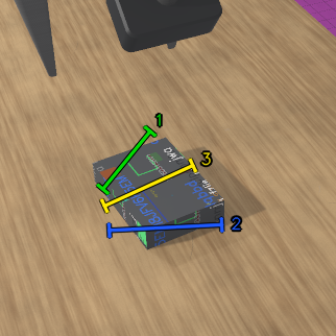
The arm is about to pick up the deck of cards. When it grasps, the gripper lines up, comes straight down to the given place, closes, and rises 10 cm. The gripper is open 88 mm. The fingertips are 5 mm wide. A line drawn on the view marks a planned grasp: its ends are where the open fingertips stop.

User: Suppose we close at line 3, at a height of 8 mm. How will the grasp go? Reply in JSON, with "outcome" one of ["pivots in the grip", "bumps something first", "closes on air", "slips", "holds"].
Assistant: {"outcome": "holds"}
